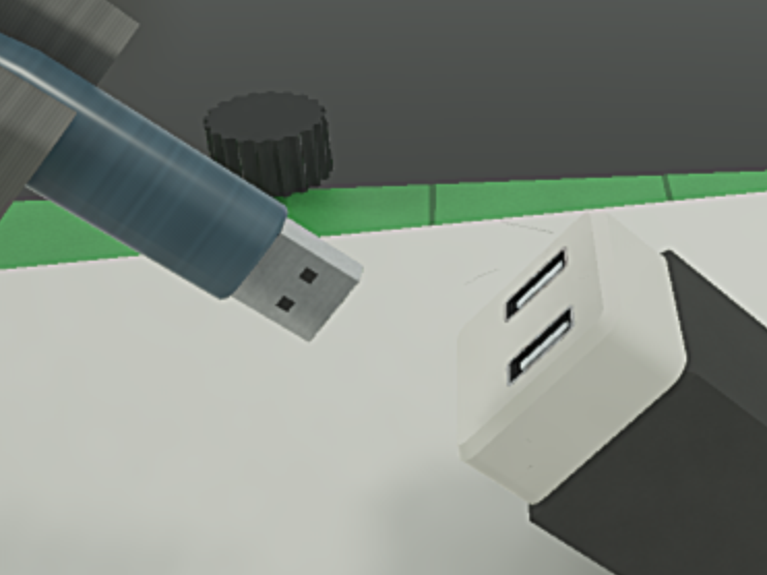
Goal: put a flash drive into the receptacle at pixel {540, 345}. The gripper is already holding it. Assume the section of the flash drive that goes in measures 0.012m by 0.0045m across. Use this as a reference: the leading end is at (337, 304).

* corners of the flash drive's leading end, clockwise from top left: (364, 265), (361, 281), (309, 344), (313, 327)
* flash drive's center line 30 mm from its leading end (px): (126, 176)
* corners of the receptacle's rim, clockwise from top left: (509, 363), (570, 307), (572, 327), (510, 384)
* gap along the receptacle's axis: 24.5 mm
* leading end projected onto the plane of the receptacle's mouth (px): (478, 399)
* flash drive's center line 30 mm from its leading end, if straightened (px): (135, 170)
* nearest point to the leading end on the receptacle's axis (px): (399, 245)
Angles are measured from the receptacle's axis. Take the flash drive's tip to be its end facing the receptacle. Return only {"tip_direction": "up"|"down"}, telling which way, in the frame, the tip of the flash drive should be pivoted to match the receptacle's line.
{"tip_direction": "down"}
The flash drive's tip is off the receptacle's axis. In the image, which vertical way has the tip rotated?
Up
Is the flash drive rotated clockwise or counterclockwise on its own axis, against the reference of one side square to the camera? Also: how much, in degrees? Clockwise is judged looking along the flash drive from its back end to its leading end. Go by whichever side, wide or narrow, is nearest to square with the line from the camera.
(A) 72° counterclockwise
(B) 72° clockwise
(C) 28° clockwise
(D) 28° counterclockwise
C
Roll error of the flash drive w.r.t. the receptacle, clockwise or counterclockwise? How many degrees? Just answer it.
counterclockwise, 1°
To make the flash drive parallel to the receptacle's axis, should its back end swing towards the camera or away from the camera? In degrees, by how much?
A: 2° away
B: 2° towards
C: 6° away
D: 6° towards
D
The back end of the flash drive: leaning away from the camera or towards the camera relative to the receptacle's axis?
away
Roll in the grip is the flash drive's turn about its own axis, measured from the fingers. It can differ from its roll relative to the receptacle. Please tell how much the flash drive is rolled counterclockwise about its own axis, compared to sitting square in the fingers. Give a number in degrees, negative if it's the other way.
17
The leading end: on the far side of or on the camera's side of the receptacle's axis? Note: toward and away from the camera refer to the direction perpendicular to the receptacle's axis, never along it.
far side
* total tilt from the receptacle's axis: 7°
